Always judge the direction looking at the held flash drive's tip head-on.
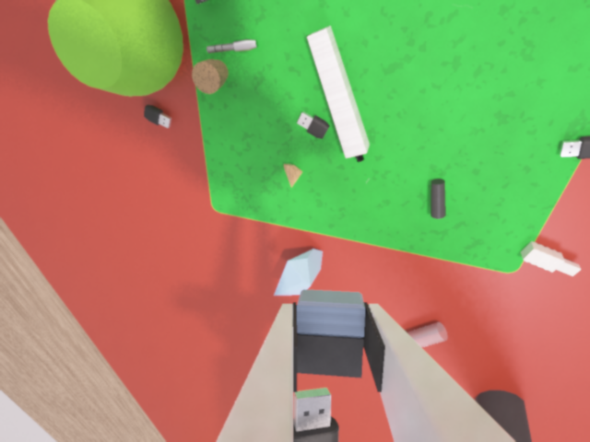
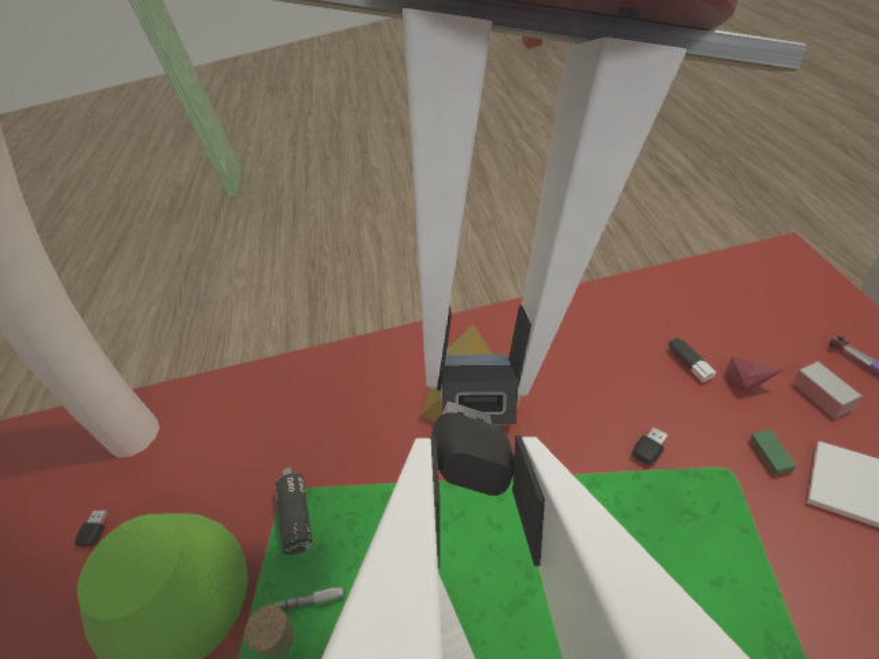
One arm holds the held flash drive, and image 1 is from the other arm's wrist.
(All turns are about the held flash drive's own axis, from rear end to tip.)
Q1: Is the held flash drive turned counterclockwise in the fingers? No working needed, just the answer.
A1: Yes
